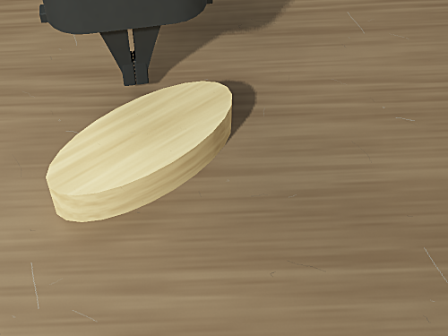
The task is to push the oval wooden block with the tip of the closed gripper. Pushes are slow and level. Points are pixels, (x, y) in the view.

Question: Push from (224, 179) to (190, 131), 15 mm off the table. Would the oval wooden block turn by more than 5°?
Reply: Yes
